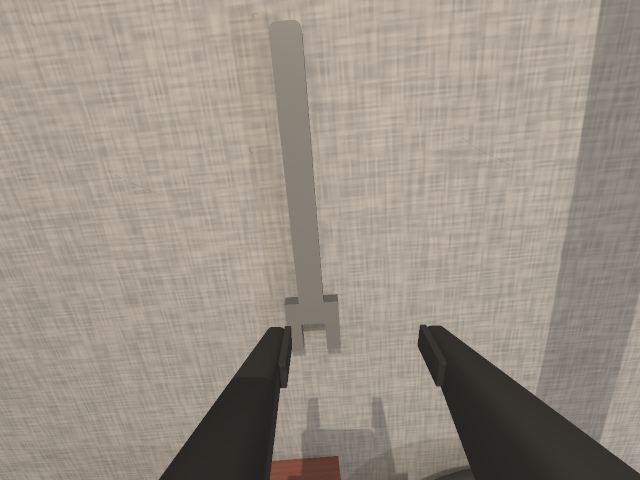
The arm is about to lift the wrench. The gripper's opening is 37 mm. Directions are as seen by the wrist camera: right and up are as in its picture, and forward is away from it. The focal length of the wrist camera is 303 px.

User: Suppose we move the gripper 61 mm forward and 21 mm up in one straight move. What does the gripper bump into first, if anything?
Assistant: Nothing

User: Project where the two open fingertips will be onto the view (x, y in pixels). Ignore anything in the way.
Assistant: [302, 253] and [377, 252]

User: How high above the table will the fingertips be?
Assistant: 36 mm

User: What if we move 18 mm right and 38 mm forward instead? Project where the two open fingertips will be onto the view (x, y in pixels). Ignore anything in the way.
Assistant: [342, 307] and [430, 306]

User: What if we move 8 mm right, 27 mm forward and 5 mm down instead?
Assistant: [318, 327] and [414, 326]
